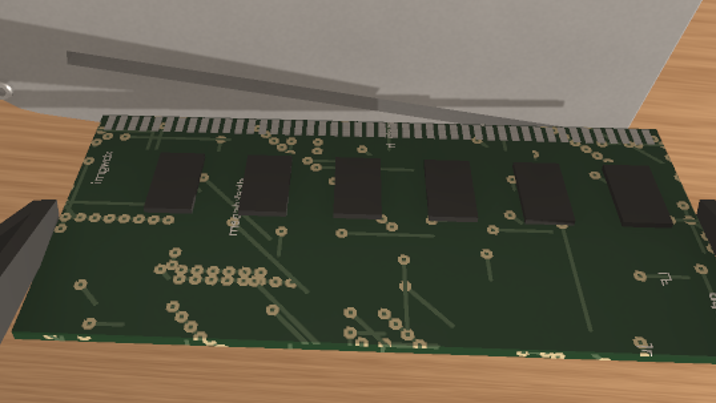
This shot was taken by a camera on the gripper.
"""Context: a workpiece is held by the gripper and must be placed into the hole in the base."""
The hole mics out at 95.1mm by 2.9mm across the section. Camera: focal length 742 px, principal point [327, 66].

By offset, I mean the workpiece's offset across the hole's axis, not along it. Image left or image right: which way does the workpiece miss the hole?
Image right
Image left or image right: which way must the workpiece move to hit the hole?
Image left
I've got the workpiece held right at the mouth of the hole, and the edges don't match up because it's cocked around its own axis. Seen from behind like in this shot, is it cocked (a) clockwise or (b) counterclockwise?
b
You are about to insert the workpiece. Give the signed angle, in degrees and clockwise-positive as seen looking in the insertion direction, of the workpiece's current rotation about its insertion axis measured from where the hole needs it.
-10°
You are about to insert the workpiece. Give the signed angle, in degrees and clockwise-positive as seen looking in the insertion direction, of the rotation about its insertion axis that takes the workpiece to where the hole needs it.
+10°
